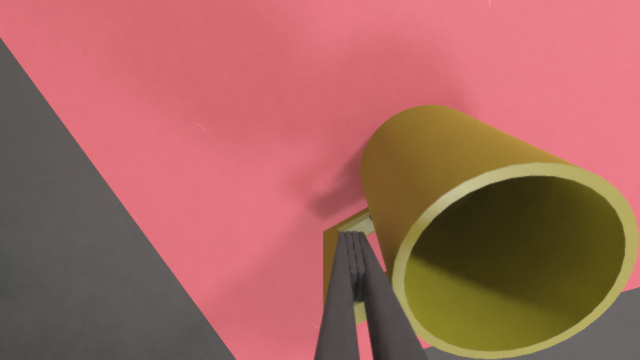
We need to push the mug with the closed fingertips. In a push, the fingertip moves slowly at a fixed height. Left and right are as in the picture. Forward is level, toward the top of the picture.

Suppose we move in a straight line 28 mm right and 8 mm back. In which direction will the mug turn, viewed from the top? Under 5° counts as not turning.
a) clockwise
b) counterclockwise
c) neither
b
